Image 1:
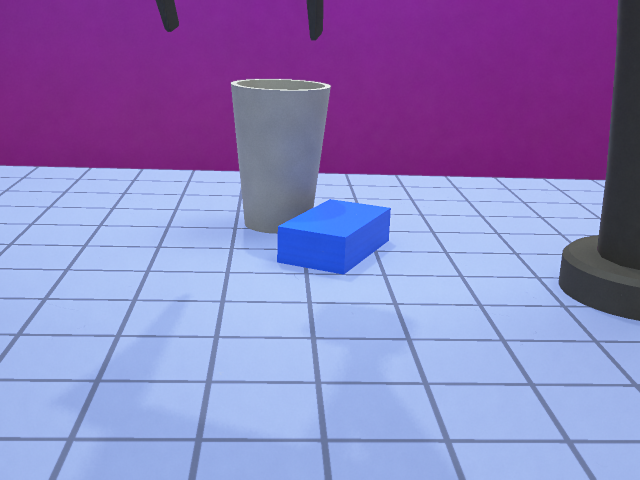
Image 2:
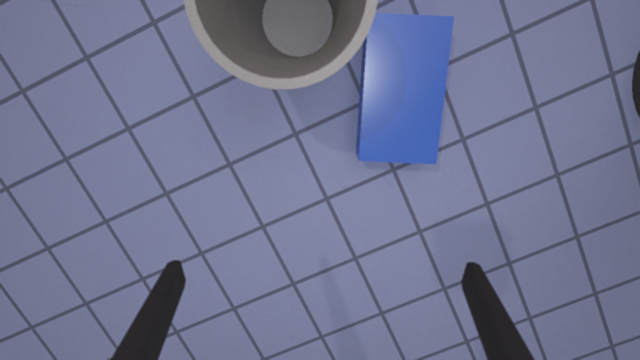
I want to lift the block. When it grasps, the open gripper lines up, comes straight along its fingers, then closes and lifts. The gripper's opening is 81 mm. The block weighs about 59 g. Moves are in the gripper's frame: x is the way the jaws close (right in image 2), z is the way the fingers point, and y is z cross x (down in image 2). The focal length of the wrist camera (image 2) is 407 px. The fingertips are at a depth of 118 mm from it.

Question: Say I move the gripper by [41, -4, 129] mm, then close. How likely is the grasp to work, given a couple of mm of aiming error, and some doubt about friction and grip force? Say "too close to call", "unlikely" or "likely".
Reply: likely

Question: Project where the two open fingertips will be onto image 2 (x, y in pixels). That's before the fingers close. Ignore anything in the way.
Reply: [324, 85] and [474, 85]

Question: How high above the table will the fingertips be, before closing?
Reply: 7 mm

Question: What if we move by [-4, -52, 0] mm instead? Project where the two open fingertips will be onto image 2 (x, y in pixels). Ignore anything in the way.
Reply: [119, 107] and [494, 109]

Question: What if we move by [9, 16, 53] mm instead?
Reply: [248, 200] and [442, 201]

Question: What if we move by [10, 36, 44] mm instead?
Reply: [252, 251] and [441, 252]

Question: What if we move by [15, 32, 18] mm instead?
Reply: [254, 291] and [473, 293]
